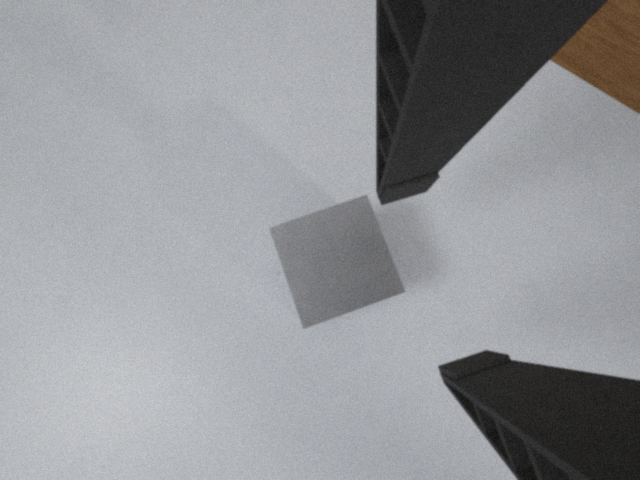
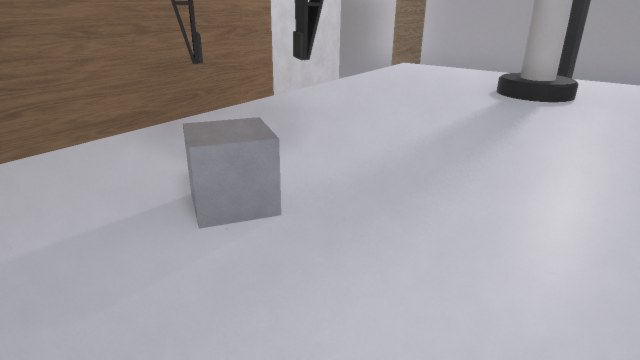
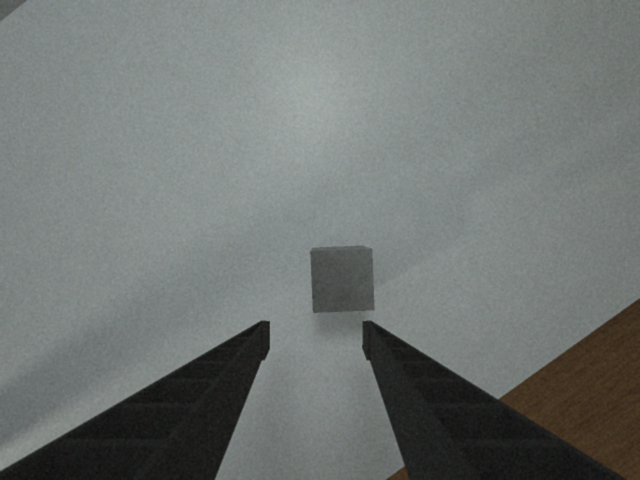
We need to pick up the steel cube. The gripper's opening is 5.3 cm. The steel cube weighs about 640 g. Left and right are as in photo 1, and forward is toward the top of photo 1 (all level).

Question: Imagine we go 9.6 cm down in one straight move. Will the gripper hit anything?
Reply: Yes.
